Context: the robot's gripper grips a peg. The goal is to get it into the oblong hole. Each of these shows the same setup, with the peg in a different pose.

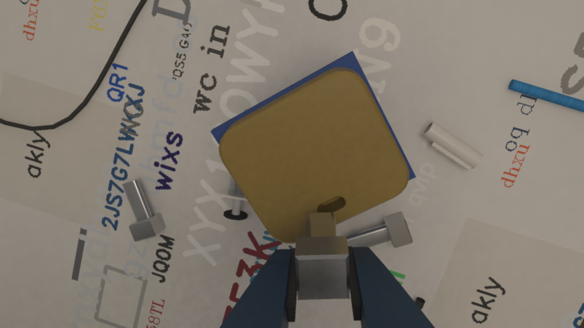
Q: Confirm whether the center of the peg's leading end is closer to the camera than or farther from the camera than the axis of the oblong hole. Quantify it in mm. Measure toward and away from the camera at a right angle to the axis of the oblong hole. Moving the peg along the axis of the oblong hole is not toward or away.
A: Farther, 2 mm
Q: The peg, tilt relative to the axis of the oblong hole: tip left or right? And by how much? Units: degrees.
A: 0°
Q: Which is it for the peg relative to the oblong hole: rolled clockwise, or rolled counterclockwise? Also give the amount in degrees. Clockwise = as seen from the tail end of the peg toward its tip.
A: Clockwise, 26°
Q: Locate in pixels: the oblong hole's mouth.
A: (331, 206)
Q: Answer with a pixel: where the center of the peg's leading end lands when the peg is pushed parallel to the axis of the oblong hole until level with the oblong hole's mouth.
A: (320, 210)

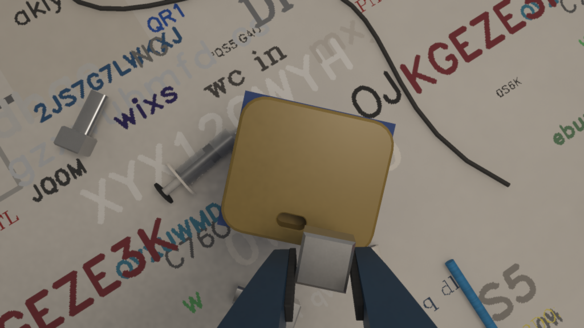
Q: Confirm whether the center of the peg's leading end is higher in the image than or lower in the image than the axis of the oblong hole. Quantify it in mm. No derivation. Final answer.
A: Lower, 5 mm
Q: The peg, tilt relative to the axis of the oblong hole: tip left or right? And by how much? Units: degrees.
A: Right, 5°
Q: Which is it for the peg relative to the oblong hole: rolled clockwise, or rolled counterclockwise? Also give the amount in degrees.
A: Counterclockwise, 2°
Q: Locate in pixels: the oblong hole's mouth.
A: (291, 221)
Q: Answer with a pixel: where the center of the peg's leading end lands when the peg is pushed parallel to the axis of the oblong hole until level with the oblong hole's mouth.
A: (323, 233)

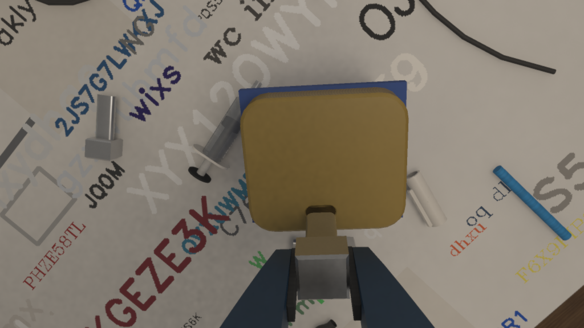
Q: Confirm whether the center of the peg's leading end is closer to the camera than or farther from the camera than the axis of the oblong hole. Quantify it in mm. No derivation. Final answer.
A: 0 mm
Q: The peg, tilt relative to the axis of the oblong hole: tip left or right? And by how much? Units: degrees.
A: 0°
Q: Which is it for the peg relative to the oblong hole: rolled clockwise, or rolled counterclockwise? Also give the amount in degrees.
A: 0°
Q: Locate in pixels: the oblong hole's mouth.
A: (320, 212)
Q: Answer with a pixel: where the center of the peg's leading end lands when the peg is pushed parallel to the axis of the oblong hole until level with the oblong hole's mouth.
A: (320, 212)

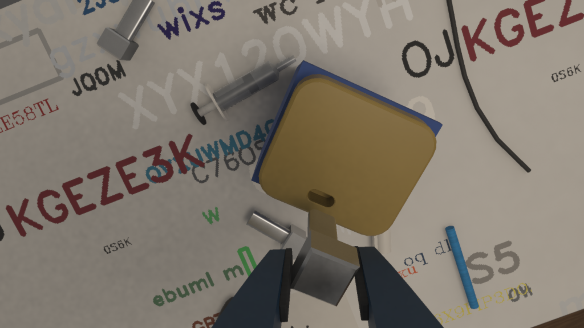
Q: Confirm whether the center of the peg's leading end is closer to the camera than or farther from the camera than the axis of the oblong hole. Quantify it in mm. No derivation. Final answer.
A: 0 mm
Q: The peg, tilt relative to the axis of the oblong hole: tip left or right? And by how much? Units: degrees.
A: 0°
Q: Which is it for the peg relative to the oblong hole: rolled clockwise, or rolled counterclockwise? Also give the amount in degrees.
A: 0°
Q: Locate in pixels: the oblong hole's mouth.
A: (321, 198)
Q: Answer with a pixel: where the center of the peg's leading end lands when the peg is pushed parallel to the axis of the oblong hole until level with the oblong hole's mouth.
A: (321, 198)

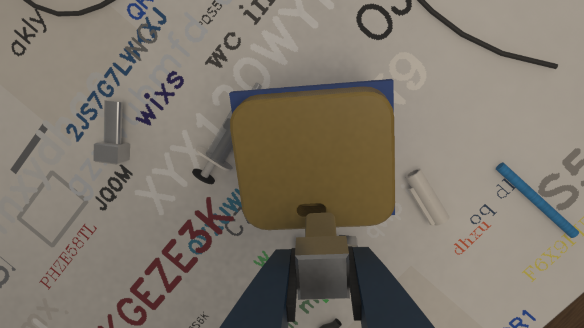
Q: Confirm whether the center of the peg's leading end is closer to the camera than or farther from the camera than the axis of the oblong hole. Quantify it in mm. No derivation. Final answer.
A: Closer, 1 mm
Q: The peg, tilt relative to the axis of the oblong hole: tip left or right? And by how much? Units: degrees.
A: Left, 3°
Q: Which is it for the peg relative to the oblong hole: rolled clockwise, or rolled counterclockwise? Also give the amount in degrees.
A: Clockwise, 2°
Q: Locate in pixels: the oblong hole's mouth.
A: (311, 210)
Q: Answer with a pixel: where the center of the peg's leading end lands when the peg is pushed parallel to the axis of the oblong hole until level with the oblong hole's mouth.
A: (320, 209)

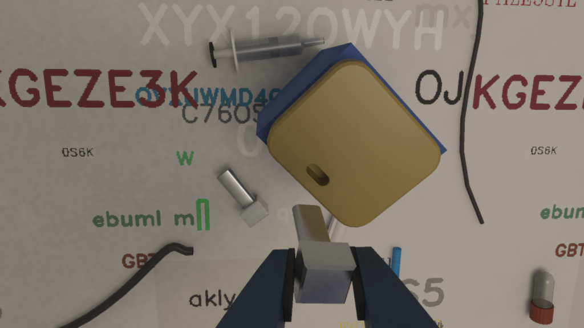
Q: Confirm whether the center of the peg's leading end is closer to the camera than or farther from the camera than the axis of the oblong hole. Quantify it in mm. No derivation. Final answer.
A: Farther, 4 mm
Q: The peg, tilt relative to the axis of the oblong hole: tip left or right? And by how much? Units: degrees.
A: Left, 10°
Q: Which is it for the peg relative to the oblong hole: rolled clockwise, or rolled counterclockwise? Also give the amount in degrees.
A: Counterclockwise, 37°
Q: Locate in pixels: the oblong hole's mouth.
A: (317, 175)
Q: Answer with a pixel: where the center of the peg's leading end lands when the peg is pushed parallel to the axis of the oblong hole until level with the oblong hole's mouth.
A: (307, 183)
